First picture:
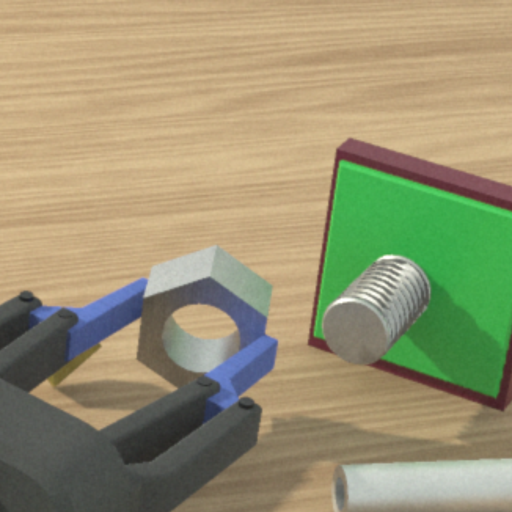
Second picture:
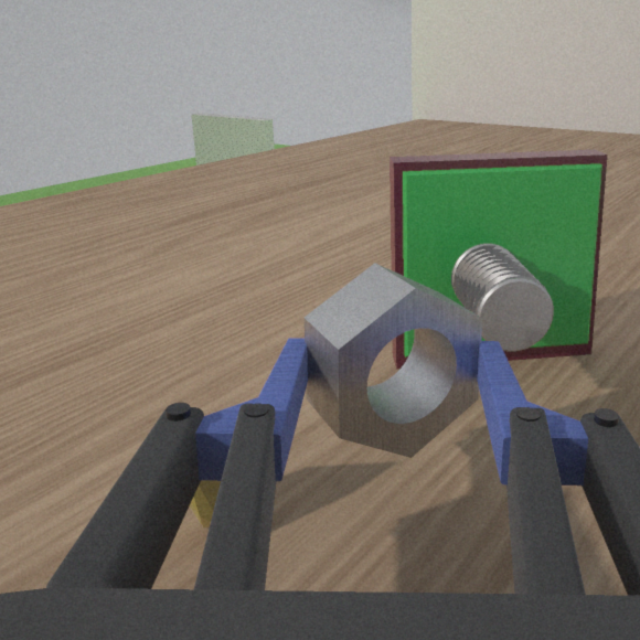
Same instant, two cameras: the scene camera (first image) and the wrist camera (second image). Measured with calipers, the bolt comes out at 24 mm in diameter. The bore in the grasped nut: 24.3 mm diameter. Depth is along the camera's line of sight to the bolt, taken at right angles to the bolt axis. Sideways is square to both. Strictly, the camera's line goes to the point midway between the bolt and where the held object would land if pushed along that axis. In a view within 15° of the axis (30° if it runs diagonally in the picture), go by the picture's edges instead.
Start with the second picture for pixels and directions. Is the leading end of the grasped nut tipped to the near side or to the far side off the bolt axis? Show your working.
If it were straight, the grasped nut would be seen about 26° from end-on
It's seen about 36° from end-on
Its rear end leans 36 - 26 = 10° to the far side, so its leading end points to the near side
=> Near side
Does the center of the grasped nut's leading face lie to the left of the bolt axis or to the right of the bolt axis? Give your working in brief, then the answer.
Leading end at (374, 343), bolt at (516, 316)
Gap along the axis ≈ 17.6 mm
Pushed straight on, it lands at (367, 317)
Its miss has a component of 132.9 px left
Scale that way ≈ 3.48 px/mm
Offset = 132.9 / 3.48 = 38.2 mm
=> Left
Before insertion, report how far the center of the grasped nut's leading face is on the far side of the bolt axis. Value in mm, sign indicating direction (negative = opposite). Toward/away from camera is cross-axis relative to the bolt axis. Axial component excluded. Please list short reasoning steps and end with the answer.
The second picture: leading end at (374, 343), bolt at (516, 316)
The first picture: leading end at (208, 306), bolt at (354, 332)
Let g be the gap along the axis, d the offset away from the second picture's camera, and s the offset to the right in the second picture
s ≈ -38.2 mm
In the second picture it looks -16.2 mm out along the axis: 0.48 g + 0.86 d + 0.17 s = -16.2
In the first picture it looks -39.1 mm across the axis (right is positive): 0.82 d + 0.57 s = -39.1
Solving: g = 17.6 mm, d = -21.1 mm
=> -21.1
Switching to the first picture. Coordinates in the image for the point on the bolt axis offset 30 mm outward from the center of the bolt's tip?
(315, 373)
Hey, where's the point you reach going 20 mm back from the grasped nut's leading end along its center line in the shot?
(201, 338)
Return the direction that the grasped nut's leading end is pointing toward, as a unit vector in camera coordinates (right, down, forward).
[0.13, -0.60, 0.79]
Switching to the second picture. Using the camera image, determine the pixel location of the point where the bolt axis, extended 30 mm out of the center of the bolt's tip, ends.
(551, 362)
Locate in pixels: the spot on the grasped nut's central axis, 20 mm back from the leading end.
(412, 375)
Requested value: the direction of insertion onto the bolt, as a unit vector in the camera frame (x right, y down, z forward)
[-0.14, -0.30, 0.94]
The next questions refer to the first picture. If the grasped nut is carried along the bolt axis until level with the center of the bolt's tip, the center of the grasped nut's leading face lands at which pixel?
(232, 284)
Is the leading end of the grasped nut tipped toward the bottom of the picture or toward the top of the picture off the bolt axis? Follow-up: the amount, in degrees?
Up, 18°
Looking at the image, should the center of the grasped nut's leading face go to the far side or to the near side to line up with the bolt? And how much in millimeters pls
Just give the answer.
Near side, 21.4 mm
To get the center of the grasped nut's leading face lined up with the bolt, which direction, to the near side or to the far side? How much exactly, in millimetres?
Near side, 21.4 mm
